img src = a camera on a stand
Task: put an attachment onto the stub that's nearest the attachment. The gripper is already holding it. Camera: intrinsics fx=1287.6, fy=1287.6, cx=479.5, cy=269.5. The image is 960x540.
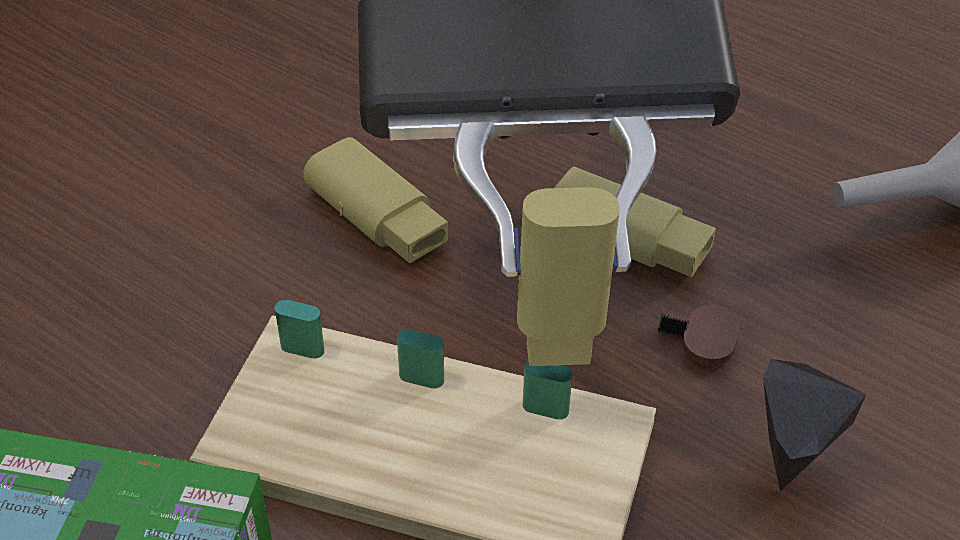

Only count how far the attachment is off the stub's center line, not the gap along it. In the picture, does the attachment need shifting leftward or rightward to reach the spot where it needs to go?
It needs shifting leftward.
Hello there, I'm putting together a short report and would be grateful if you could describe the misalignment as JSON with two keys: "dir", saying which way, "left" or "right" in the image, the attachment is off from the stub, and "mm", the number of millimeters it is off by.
{"dir": "right", "mm": 3}
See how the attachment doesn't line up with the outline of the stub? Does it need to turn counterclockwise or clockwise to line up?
clockwise
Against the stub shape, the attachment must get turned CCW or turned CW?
CW
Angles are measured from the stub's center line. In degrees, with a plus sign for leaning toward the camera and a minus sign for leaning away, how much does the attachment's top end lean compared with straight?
-2.1°
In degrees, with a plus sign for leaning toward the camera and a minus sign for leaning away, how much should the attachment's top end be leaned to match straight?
+2.1°
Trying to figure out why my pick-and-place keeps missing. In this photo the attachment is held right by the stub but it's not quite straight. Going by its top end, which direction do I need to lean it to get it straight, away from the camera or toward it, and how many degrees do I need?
Toward the camera, 2.1°
